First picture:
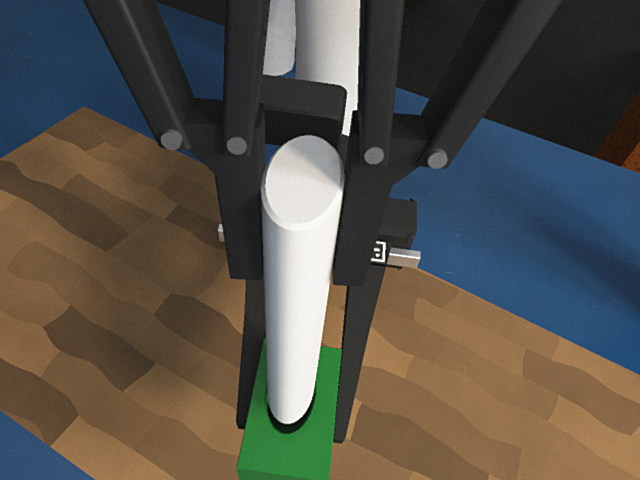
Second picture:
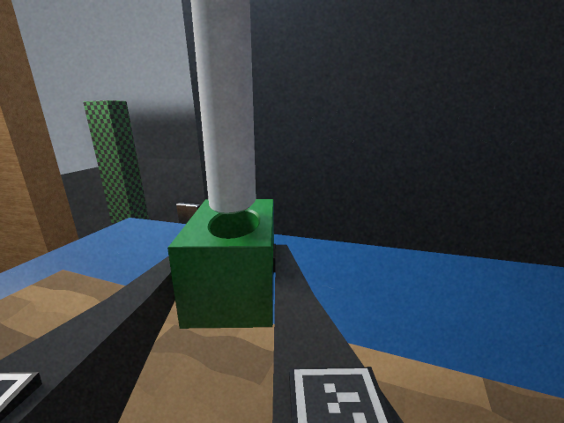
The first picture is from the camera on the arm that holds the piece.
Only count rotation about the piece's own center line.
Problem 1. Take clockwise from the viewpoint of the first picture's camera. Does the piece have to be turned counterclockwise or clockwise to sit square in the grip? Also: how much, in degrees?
counterclockwise, 5 degrees

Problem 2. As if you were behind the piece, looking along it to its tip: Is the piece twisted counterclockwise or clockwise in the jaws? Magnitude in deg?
clockwise, 5 degrees
